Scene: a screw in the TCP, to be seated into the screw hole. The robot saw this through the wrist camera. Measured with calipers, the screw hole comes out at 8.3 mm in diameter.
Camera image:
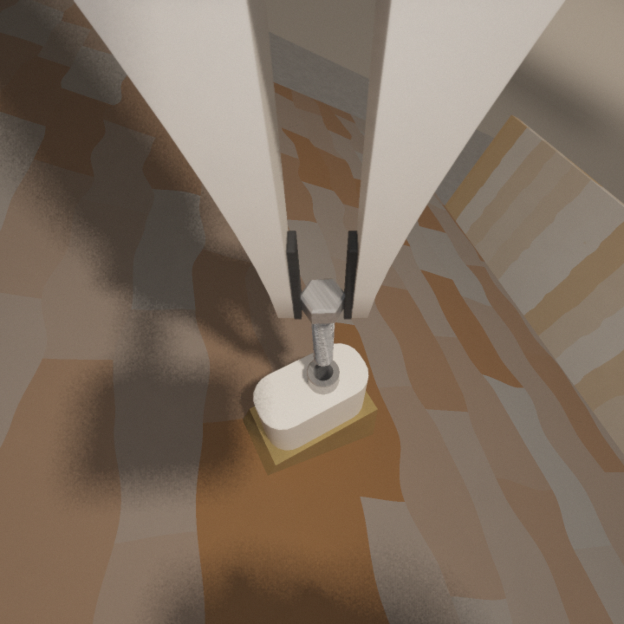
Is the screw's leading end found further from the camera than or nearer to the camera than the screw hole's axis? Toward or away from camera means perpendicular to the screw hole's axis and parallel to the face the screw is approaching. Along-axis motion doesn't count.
further
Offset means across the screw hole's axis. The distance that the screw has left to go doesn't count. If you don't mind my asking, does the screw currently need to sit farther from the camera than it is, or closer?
closer
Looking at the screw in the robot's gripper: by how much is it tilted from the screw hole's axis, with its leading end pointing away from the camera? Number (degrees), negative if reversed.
2
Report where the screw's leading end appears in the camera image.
(323, 357)
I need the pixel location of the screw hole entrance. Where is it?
(323, 371)
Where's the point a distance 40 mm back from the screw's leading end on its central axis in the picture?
(322, 304)
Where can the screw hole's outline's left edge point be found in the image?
(313, 371)
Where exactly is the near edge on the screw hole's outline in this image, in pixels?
(323, 380)
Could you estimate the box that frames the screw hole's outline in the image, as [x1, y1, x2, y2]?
[313, 362, 333, 380]
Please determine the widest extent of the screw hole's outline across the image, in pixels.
20 px
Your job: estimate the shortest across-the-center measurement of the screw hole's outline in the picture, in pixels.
18 px
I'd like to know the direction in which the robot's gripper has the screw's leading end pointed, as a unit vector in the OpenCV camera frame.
[0.02, 0.53, 0.85]
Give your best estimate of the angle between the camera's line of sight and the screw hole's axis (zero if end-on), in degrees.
25°
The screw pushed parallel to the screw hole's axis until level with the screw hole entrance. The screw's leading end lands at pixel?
(323, 366)
